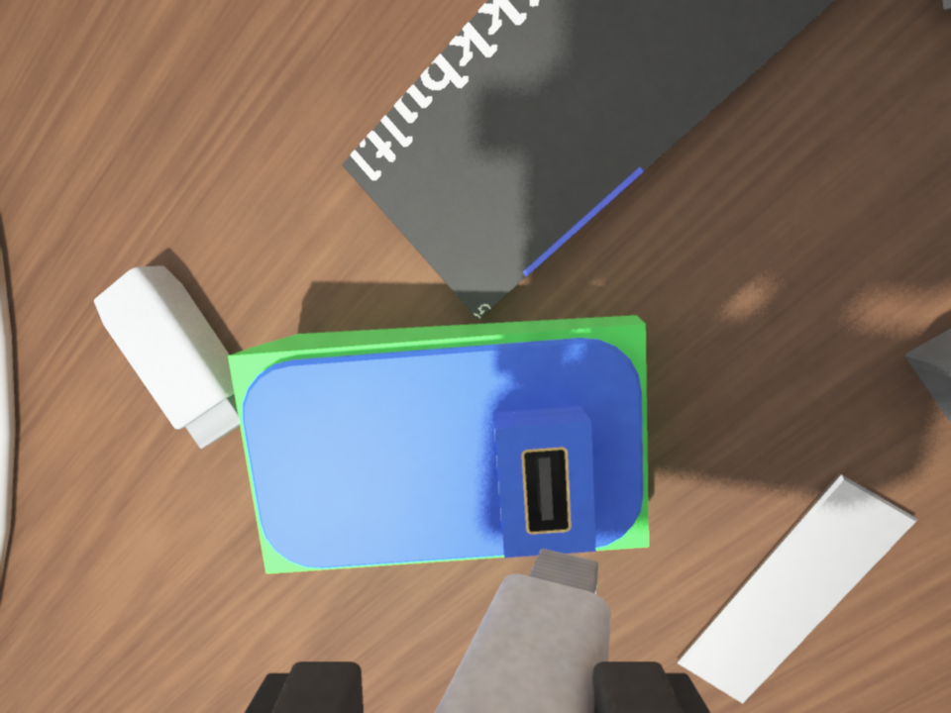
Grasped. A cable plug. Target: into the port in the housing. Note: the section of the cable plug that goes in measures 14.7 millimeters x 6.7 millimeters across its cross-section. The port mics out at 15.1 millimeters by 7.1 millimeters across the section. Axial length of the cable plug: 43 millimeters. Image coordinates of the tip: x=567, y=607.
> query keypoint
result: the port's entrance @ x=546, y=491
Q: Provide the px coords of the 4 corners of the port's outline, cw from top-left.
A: x=523, y=452, x=564, y=449, x=568, y=529, x=528, y=532
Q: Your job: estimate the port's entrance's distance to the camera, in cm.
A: 9.1 cm
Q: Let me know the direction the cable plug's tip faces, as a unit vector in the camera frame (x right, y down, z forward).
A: [0.38, -0.23, 0.90]
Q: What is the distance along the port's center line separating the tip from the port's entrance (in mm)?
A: 29
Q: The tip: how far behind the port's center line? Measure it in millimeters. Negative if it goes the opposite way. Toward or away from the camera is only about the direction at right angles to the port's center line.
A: 0
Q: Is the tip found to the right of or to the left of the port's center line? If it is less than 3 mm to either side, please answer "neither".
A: neither
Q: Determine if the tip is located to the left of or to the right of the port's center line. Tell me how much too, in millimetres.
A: 2 mm left
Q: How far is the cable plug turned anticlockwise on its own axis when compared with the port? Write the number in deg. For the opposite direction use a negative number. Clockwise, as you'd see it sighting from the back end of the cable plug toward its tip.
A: -4
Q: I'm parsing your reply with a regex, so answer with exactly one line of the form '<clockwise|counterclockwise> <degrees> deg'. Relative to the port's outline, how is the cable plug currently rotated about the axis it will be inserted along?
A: clockwise 4 deg
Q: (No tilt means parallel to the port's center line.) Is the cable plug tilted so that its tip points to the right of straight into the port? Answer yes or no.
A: yes
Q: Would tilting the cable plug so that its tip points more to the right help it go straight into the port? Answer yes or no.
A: no
